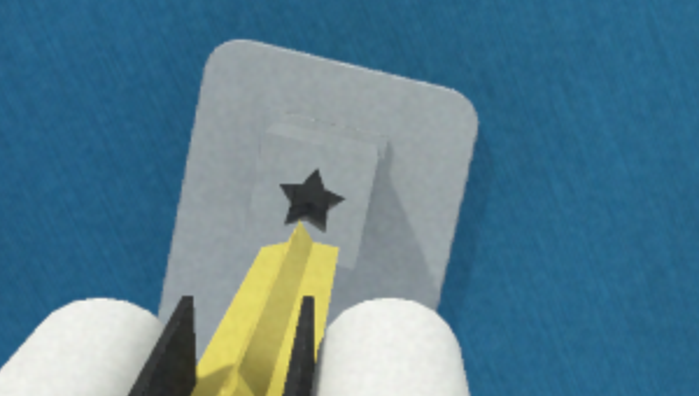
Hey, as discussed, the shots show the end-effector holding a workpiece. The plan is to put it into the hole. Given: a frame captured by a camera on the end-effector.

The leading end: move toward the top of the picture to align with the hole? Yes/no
Yes
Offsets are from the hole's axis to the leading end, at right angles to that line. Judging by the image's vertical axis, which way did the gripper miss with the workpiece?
Down
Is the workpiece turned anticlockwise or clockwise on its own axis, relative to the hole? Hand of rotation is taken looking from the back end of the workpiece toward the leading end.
Anticlockwise
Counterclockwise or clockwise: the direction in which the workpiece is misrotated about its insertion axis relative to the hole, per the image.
counterclockwise
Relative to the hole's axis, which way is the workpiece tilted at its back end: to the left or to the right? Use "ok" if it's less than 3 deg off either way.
ok
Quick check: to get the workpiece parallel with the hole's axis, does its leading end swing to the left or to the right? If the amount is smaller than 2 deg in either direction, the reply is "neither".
neither
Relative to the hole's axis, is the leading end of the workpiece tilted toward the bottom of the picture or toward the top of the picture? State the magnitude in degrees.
0 deg
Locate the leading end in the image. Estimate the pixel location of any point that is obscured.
(300, 258)
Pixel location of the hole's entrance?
(310, 201)
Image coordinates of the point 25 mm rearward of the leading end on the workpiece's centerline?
(289, 293)
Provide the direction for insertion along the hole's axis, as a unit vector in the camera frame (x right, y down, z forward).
[-0.16, -0.22, 0.96]
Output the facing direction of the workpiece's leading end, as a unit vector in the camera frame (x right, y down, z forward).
[-0.15, -0.22, 0.96]
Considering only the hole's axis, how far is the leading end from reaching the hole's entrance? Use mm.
Can't tell exactly from nearly end-on: roughly 34 to 58 mm. A look from the side would settle it.
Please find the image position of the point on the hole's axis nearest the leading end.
(299, 242)
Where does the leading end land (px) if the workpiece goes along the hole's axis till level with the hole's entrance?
(311, 215)
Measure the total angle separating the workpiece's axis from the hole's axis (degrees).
1 deg
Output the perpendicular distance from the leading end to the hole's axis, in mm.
2.5 mm
